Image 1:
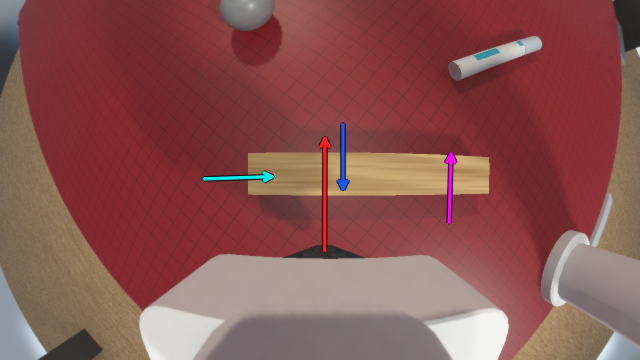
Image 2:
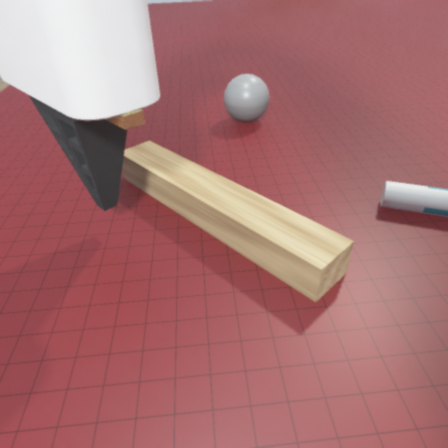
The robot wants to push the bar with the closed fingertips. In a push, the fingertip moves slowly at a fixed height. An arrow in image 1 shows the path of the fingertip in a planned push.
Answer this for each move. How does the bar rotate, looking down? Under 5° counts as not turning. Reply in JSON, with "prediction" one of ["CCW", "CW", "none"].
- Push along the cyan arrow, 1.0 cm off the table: {"prediction": "none"}
